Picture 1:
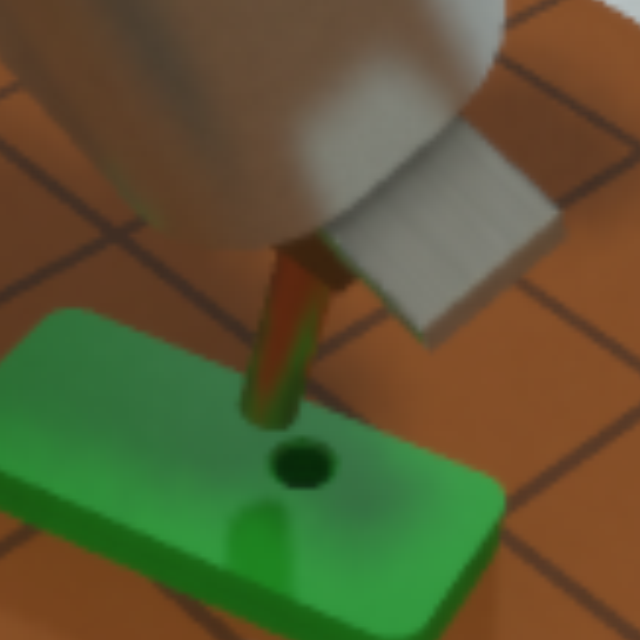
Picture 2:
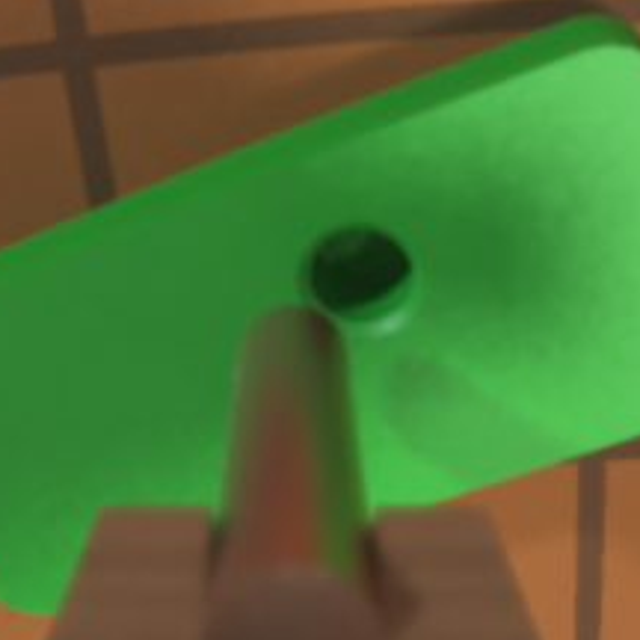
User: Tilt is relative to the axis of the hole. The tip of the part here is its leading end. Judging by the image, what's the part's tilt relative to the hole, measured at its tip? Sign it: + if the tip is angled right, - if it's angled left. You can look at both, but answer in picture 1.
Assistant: -13°

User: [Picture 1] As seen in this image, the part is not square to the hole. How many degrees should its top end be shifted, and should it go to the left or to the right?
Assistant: 13 degrees, to the left

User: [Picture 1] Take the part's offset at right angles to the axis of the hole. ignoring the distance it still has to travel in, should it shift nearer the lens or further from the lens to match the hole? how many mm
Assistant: nearer the lens, 2.7 mm

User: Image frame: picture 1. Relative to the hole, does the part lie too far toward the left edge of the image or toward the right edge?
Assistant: It lies too far toward the left edge.

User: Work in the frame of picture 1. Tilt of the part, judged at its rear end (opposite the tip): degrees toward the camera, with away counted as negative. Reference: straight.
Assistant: -2°

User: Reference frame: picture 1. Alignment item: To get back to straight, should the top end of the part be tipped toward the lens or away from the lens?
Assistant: The top end should be tipped 2° toward the lens.
